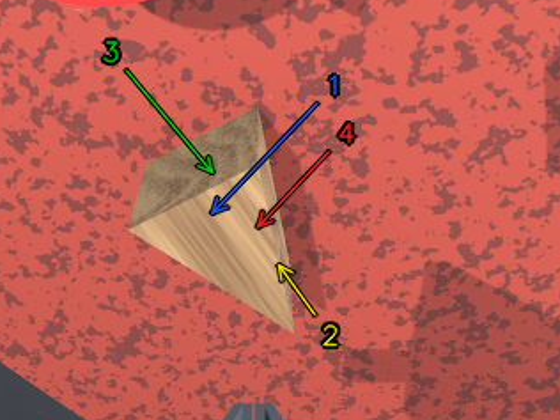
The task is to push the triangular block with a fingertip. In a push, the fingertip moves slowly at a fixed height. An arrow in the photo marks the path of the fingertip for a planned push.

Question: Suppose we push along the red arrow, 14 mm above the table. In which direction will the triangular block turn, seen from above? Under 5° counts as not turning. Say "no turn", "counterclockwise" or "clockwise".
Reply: clockwise
